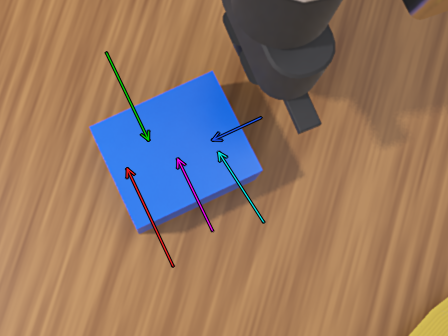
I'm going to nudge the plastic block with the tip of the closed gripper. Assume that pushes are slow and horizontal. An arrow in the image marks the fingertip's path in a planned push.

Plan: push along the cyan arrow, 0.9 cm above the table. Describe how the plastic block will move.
It slides, and turns counterclockwise by about 25° (seen from above).
